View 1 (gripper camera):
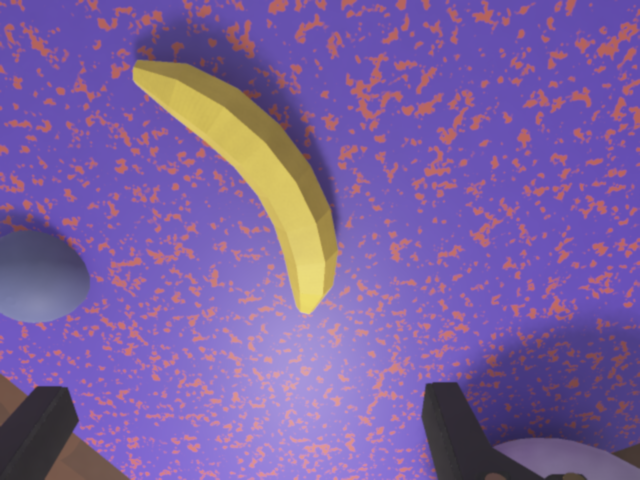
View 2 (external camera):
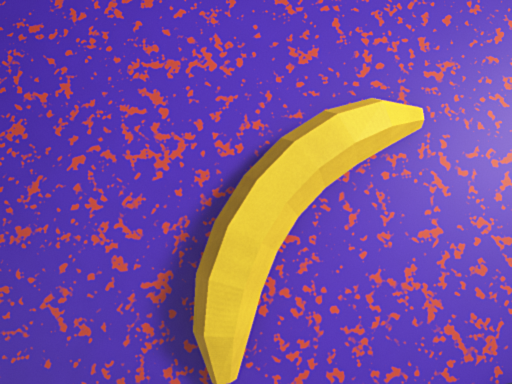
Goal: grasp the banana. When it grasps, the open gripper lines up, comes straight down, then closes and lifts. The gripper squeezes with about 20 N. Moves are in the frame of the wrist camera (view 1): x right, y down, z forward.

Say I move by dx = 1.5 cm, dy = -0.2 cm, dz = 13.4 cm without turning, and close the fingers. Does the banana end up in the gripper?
No
